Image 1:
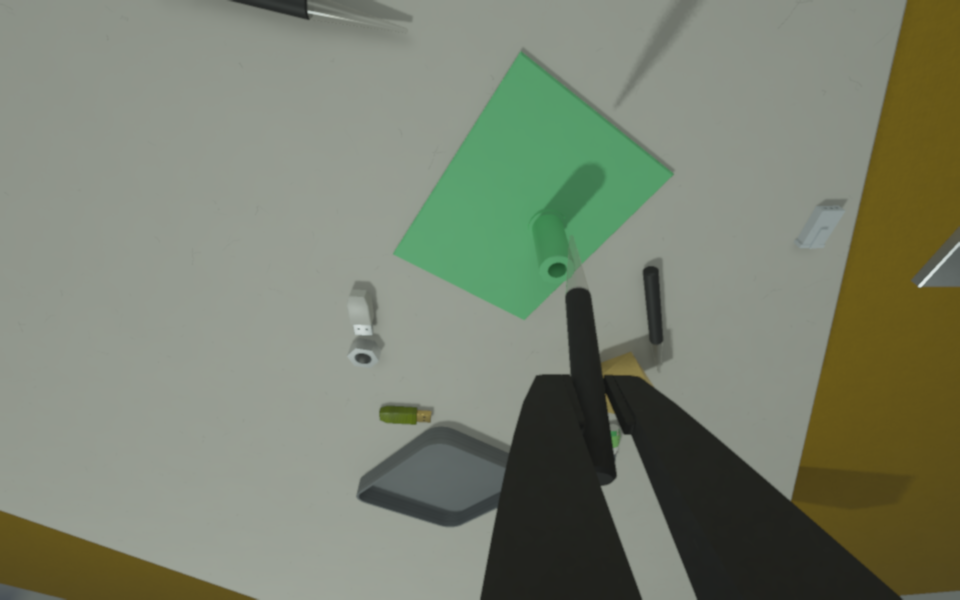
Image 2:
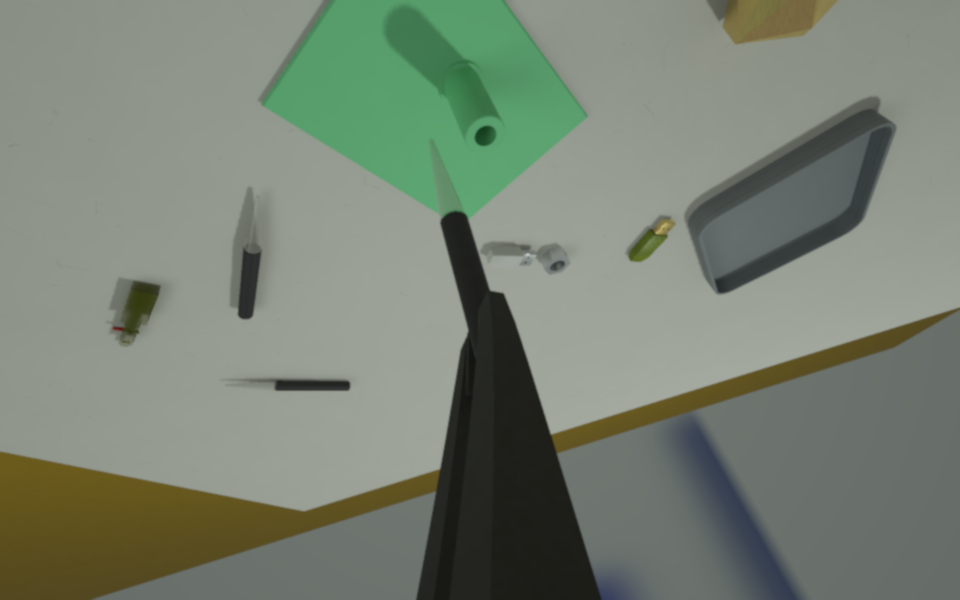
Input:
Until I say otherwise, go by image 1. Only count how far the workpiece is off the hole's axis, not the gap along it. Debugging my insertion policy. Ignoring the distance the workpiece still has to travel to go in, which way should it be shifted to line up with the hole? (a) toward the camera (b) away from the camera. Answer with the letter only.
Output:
b
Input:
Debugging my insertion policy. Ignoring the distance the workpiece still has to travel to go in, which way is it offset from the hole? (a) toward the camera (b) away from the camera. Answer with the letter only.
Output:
a
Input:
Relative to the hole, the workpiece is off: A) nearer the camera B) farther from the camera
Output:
A
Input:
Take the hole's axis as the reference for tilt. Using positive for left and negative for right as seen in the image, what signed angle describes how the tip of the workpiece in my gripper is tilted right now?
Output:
-6°
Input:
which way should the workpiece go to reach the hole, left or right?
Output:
left
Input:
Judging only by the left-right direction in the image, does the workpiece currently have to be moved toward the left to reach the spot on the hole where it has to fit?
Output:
Yes
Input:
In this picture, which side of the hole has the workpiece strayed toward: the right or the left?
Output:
It has strayed toward the right.
